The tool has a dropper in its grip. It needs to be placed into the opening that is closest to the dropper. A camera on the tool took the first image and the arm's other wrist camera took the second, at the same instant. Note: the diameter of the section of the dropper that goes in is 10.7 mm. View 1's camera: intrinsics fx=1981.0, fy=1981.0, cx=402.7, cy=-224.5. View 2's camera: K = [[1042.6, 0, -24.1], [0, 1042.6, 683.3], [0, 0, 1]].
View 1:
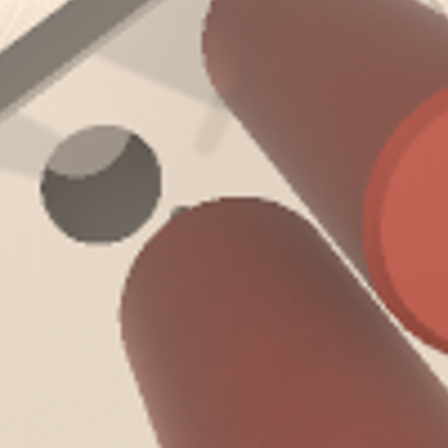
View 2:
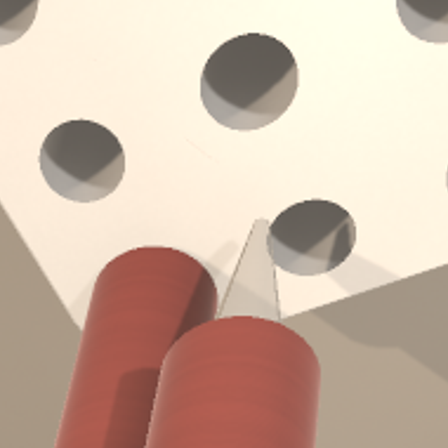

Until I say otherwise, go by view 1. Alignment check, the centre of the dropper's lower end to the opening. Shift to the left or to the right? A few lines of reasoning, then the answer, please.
Tip at (181, 216), opening at (102, 184)
Gap along the axis ≈ 3.0 mm
Pushed straight in, it lands at (177, 208)
Its miss has a component of 75.2 px to the right
Scale that way ≈ 10.5 px/mm
Offset = 75.2 / 10.5 = 7.2 mm
Answer: Left

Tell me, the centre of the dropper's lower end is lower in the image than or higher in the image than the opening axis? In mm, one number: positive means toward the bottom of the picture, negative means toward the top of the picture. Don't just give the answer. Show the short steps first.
Tip at (181, 216), opening at (102, 184)
Gap along the axis ≈ 3.0 mm
Pushed straight in, it lands at (177, 208)
Its miss has a component of 28.4 px toward the bottom of the picture
Scale that way ≈ 10.38 px/mm
Offset = 28.4 / 10.38 = 2.7 mm
Answer: 2.7
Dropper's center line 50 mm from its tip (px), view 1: (281, 393)
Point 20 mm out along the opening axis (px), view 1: (123, 238)
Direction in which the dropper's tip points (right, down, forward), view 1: [-0.25, -0.03, 0.97]
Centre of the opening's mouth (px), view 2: (310, 239)
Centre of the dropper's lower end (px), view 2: (261, 225)
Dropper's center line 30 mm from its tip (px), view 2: (238, 382)
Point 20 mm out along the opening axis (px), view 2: (302, 338)
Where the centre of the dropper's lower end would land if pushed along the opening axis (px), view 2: (263, 211)
